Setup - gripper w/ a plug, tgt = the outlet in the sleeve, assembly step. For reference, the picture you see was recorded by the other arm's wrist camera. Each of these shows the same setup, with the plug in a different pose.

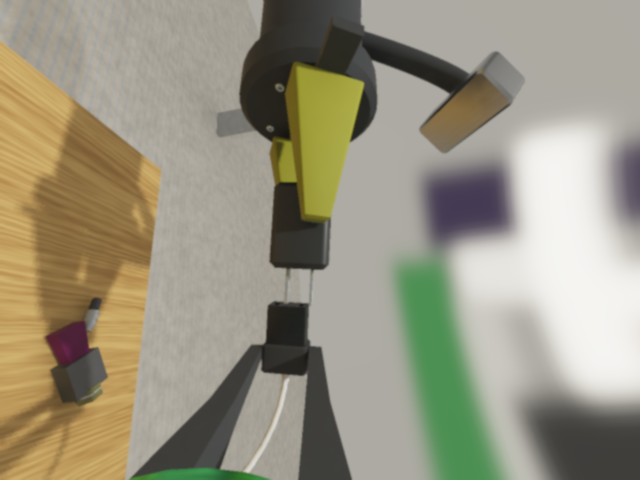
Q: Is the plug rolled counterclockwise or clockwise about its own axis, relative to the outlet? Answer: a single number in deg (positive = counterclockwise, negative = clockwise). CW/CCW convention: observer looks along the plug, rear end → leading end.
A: 2

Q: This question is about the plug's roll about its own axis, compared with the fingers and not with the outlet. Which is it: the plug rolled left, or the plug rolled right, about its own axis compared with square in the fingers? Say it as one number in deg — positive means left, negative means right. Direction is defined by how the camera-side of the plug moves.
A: 21

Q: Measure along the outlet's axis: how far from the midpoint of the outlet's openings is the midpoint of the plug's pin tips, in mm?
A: 0 mm

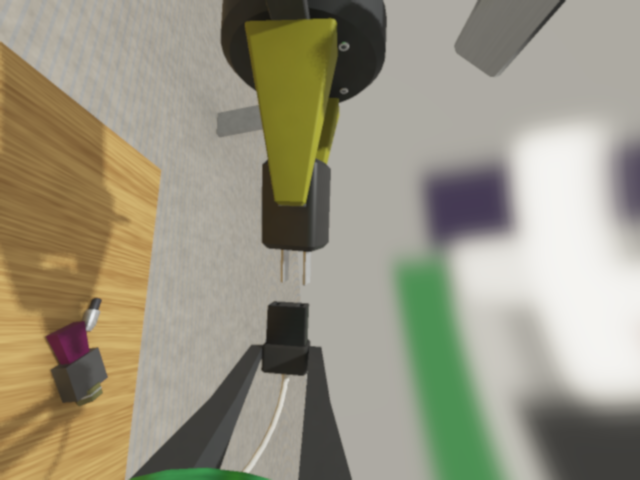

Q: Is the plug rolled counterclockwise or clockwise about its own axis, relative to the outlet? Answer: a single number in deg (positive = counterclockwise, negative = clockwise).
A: -16

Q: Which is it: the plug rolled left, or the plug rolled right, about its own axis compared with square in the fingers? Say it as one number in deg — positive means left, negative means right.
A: 16

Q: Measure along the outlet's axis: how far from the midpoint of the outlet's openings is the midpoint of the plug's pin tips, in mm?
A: 11 mm

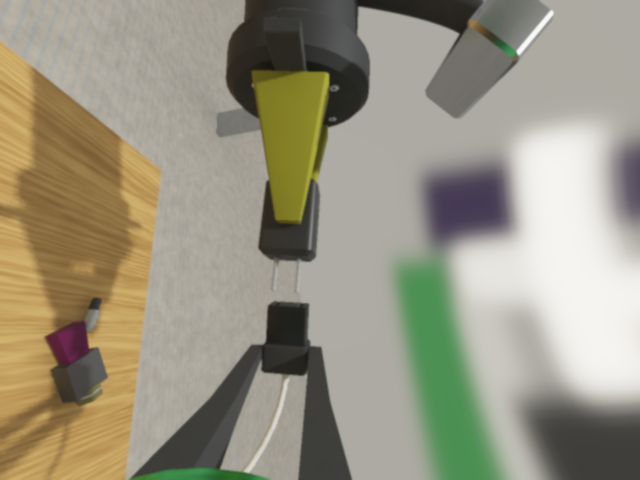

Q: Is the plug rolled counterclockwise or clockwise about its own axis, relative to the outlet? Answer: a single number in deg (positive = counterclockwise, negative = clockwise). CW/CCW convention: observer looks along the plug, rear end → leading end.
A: 0

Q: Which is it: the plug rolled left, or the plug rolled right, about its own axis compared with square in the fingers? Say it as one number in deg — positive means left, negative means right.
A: 4

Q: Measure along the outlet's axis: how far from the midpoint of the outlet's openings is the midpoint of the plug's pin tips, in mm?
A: 6 mm

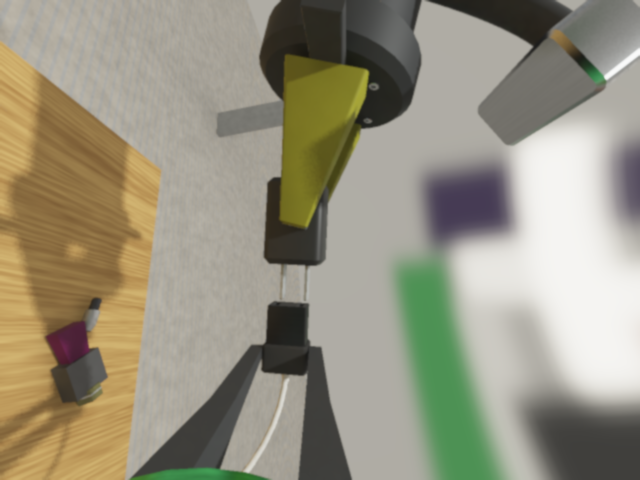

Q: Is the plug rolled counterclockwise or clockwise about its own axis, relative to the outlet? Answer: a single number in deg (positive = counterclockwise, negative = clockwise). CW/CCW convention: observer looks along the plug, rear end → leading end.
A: -3

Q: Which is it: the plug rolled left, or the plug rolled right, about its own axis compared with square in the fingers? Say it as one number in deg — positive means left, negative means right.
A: 3

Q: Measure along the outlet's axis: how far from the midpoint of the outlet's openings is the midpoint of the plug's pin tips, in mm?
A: 3 mm
